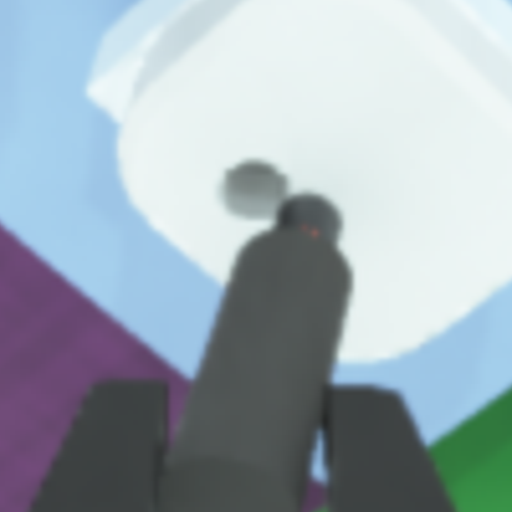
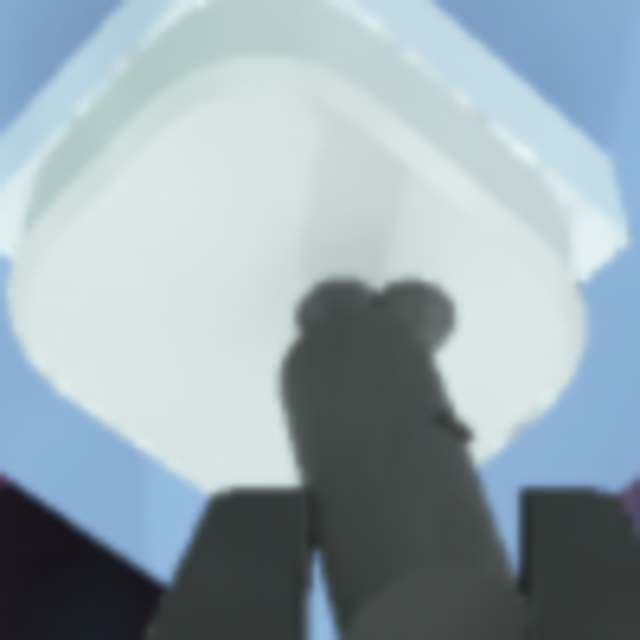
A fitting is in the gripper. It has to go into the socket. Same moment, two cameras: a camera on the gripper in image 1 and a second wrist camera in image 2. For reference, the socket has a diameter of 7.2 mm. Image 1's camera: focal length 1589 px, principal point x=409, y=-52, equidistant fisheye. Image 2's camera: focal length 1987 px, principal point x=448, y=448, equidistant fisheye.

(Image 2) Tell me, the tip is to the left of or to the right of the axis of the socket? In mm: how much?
left, 5.7 mm
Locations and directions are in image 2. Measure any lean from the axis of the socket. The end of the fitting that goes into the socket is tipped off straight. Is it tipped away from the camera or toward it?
away
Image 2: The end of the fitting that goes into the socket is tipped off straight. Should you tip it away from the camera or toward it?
toward
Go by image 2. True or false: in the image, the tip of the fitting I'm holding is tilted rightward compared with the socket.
False
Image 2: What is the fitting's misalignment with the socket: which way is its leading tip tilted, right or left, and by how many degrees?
Left, 8 degrees
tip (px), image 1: x=309, y=219
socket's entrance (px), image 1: x=255, y=192
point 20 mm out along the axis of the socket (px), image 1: x=243, y=303
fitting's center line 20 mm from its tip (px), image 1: x=275, y=340
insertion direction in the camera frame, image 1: [-0.03, -0.38, 0.92]
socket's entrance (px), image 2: x=410, y=319
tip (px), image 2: x=338, y=314
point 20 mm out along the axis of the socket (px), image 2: x=421, y=469
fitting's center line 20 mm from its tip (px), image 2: x=379, y=450
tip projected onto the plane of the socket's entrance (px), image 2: x=338, y=302
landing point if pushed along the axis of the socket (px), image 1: x=310, y=209
